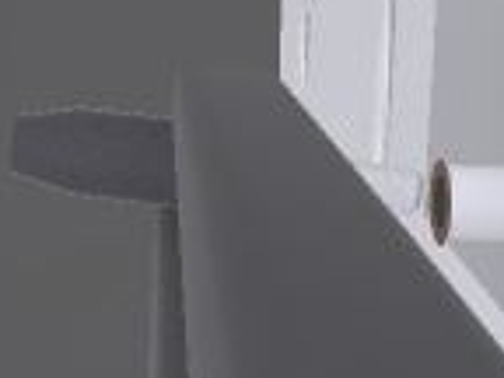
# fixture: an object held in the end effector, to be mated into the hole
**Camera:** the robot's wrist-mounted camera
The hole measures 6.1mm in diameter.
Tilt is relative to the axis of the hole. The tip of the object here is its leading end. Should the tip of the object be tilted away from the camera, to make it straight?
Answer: No

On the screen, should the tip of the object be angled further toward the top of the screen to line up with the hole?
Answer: Yes

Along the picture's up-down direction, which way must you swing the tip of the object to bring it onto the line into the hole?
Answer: Upward

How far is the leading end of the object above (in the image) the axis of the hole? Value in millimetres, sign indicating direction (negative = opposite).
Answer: 1.2

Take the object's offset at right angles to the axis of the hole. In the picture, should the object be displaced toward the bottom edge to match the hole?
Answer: Yes

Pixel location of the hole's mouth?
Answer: (440, 202)

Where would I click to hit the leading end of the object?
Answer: (417, 191)

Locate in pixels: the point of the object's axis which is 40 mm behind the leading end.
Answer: (69, 150)

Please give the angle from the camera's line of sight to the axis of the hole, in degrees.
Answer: 76°

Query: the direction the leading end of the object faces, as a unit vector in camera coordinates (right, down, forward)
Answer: [0.99, 0.12, 0.07]

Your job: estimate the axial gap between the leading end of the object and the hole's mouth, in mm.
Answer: 2.6 mm

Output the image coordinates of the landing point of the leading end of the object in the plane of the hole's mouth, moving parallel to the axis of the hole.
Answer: (440, 192)
